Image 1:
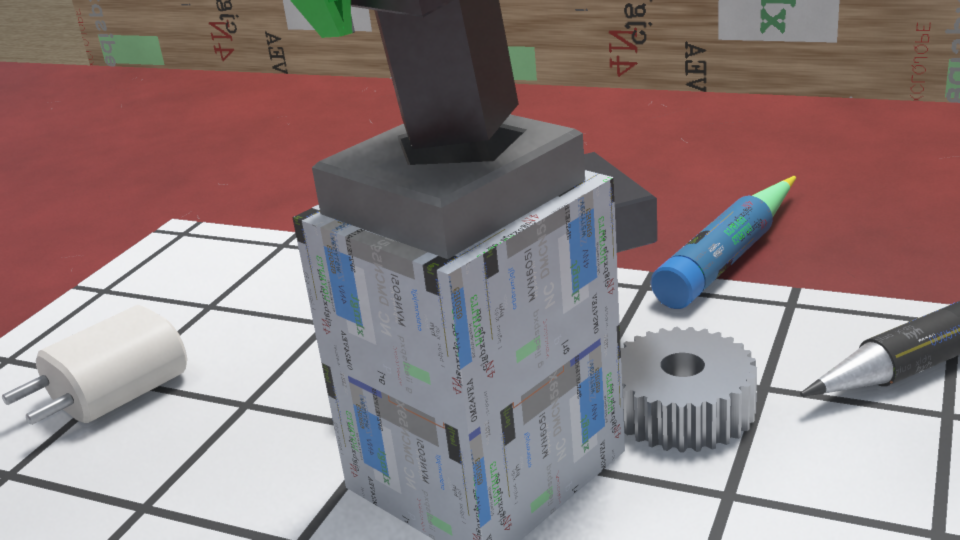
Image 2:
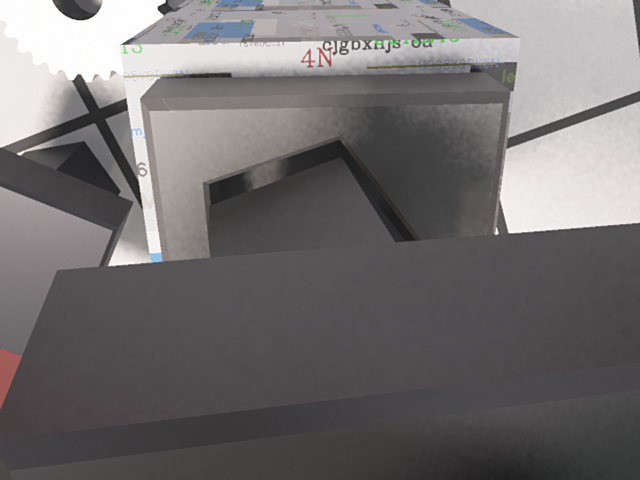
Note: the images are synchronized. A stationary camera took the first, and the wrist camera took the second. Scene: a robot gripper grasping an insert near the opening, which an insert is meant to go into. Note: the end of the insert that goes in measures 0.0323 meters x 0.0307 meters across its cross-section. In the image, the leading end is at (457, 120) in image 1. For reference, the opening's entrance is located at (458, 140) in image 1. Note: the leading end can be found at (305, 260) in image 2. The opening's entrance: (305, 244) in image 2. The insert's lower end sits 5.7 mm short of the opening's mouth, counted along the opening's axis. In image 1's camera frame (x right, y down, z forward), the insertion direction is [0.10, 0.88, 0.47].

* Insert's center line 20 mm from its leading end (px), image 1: (441, 50)
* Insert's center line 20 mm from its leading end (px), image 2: (330, 336)
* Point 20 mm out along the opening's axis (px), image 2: (309, 313)
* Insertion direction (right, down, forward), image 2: [-0.05, -0.44, 0.90]
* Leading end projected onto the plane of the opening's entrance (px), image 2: (304, 243)
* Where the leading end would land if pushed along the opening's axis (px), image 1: (459, 140)
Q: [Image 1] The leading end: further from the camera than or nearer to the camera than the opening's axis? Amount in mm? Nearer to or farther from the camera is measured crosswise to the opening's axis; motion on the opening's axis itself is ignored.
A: Nearer, 0.1 mm
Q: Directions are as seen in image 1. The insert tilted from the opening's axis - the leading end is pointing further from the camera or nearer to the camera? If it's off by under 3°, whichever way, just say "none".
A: Further
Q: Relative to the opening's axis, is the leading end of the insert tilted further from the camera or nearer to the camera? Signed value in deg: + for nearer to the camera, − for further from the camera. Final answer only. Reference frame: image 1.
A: -4.7
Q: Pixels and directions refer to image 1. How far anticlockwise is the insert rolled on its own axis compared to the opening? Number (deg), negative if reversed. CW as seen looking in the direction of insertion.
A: -0.6
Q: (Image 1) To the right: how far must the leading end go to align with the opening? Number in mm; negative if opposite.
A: -0.2
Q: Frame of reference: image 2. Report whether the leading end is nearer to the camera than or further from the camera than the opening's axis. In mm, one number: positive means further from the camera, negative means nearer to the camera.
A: -0.3
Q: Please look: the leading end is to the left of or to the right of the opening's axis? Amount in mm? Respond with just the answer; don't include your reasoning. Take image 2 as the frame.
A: Left, 0.1 mm
